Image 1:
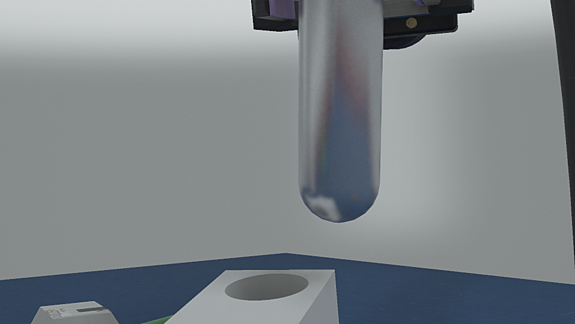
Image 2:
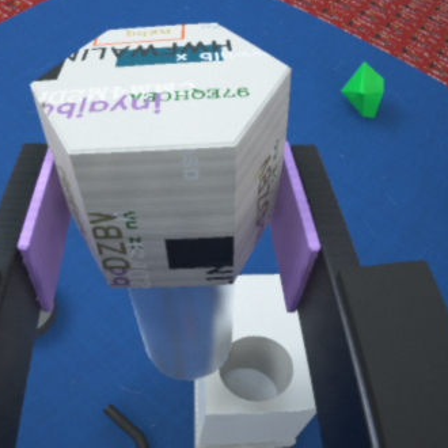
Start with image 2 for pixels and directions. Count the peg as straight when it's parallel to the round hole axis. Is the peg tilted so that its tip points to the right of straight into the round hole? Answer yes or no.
yes

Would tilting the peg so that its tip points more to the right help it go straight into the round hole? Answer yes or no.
no

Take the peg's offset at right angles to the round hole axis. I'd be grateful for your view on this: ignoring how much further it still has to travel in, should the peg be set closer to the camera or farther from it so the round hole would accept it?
farther

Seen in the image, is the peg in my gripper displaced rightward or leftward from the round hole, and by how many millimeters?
Leftward, 26.1 mm

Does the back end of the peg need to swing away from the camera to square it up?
Yes
